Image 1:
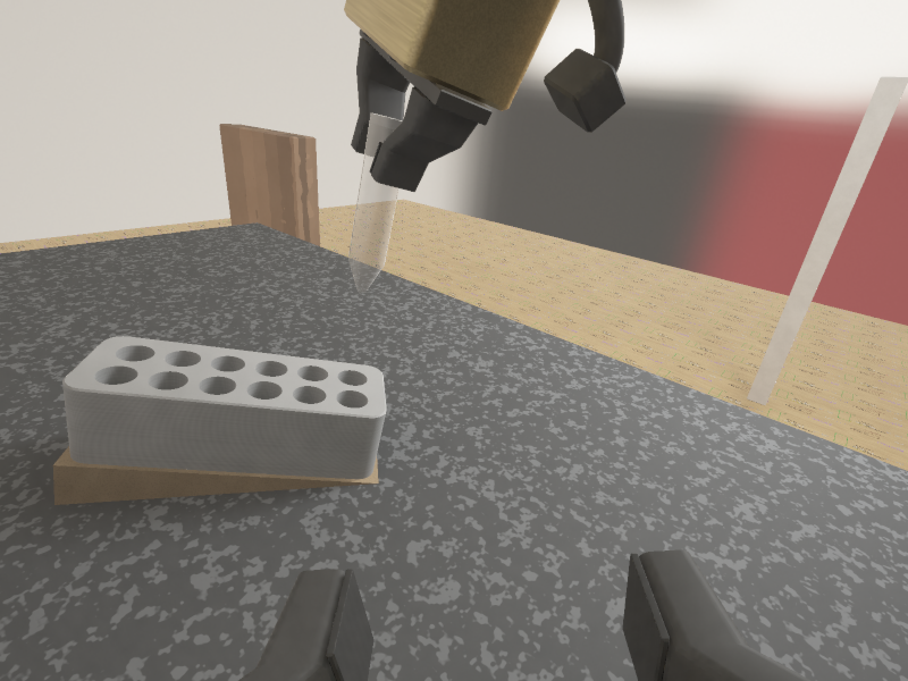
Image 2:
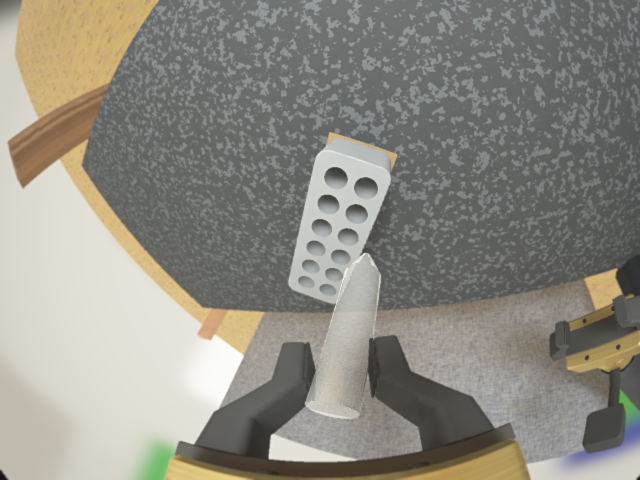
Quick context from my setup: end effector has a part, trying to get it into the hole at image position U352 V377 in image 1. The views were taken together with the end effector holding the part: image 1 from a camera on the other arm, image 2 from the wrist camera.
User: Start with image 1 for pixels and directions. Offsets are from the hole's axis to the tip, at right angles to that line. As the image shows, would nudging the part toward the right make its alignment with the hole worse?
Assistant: No

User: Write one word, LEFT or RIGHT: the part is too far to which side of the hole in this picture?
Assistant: LEFT

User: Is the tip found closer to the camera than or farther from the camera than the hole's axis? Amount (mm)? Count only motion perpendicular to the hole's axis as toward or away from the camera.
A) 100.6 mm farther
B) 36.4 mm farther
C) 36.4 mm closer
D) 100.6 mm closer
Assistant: C
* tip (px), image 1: (361, 291)
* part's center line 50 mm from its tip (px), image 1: (377, 196)
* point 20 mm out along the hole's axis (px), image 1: (357, 351)
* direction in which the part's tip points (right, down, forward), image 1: [-0.24, 0.89, 0.40]
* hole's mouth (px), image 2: (335, 178)
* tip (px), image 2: (366, 256)
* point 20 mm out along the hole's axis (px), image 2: (330, 187)
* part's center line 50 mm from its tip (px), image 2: (351, 329)
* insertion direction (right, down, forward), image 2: [0.25, -0.54, 0.81]
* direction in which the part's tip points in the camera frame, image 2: [0.25, -0.54, 0.81]
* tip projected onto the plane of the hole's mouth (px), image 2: (375, 199)
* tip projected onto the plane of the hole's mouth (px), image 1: (341, 407)

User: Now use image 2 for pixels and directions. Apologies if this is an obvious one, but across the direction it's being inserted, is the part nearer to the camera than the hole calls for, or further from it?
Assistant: further

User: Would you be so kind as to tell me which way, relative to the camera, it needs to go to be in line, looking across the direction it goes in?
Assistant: Toward the camera
